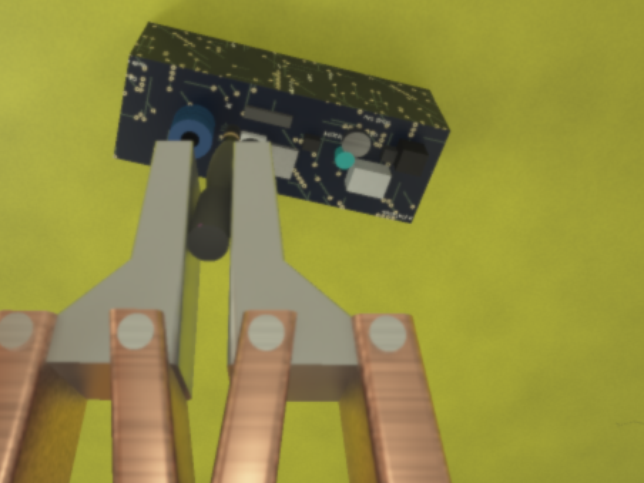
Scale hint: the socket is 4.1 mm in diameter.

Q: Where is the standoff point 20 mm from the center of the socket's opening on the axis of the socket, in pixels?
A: (177, 188)
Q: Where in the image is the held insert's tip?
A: (232, 132)
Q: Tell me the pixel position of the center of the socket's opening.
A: (190, 139)
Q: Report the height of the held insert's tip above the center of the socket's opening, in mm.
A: 5.6 mm
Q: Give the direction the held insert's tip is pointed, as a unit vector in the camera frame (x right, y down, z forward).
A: [0.05, -0.42, 0.91]
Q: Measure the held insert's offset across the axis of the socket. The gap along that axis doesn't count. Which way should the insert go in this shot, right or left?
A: It should go left.
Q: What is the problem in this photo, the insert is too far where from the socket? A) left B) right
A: B
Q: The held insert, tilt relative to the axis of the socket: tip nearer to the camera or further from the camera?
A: further
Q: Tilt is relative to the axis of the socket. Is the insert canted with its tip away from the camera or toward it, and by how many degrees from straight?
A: Tip away from the camera, 4°
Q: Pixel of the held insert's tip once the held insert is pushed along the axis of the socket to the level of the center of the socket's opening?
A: (234, 120)
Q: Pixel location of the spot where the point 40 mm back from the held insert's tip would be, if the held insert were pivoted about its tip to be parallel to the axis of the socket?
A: (216, 251)
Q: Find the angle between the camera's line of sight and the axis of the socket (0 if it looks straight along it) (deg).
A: 28°
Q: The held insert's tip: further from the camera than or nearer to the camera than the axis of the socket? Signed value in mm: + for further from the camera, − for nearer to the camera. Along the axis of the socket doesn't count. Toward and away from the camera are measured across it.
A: -6.4
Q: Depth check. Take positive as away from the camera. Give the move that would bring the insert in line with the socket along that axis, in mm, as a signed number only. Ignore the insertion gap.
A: +6.4
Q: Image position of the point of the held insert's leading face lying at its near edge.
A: (234, 124)
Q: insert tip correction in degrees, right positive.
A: -2
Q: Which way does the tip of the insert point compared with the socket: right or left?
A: Right
